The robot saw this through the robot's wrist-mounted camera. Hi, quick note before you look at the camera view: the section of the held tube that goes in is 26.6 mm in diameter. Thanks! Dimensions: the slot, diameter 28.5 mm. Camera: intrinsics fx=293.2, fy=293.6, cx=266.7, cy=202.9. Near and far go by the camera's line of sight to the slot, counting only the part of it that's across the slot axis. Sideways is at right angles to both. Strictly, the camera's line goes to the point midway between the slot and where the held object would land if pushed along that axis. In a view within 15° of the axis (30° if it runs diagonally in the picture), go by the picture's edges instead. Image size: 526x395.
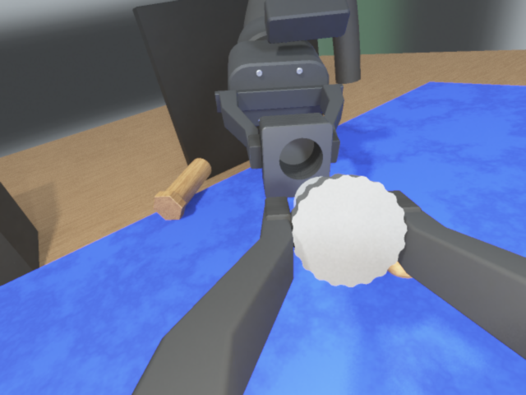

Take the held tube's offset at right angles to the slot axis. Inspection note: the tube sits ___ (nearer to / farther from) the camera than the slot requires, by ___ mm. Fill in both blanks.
Farther from, 2.5 mm
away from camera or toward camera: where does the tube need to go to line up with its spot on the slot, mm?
toward camera, 2.5 mm
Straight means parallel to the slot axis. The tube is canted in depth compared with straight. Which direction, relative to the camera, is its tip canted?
Away from the camera
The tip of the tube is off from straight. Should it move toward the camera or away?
toward
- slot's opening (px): x=301, y=159
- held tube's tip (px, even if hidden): x=320, y=203
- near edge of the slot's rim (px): x=292, y=140
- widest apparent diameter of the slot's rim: 45 px
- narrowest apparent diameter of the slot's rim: 40 px
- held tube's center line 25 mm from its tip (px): x=328, y=212
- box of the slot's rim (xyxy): [279, 138, 322, 179]
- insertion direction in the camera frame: [-0.08, -0.49, 0.87]
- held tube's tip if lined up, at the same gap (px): x=320, y=198
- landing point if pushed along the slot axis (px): x=301, y=163
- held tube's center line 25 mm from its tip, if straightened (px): x=334, y=233
